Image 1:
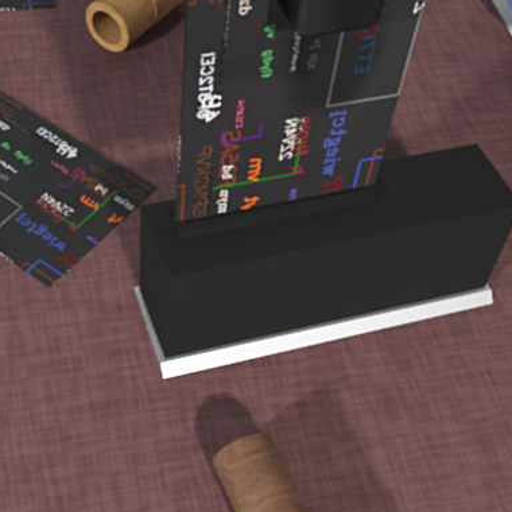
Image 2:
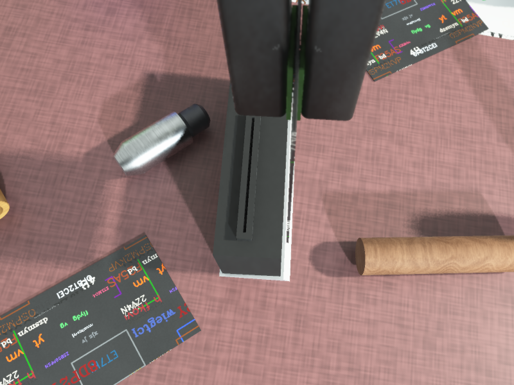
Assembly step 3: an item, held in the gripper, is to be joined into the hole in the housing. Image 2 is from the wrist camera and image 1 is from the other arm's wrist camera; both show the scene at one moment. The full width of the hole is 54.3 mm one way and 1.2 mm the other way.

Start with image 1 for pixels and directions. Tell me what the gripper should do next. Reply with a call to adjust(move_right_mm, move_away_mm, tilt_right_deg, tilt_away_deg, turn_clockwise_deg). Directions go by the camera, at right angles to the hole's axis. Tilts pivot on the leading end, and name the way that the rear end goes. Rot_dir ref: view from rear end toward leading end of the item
adjust(-0.1, 20.1, 0, 0, 0)

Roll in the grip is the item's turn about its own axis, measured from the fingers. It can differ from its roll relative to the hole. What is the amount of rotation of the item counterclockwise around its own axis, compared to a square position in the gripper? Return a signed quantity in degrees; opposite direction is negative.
1
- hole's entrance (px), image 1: (276, 204)
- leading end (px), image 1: (277, 201)
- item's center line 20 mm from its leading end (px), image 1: (287, 140)
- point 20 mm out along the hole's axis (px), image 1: (285, 150)
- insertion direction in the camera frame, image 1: [-0.05, 0.62, 0.79]
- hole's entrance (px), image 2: (249, 172)
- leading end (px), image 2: (290, 175)
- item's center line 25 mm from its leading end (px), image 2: (291, 146)
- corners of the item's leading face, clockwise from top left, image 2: (291, 117), (294, 117), (288, 239), (286, 239)
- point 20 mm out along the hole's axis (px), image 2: (246, 152)
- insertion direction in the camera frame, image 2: [0.02, 0.36, 0.93]
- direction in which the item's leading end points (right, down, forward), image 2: [0.02, 0.36, 0.93]
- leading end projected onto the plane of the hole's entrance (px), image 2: (289, 194)
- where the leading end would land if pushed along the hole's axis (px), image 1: (268, 255)
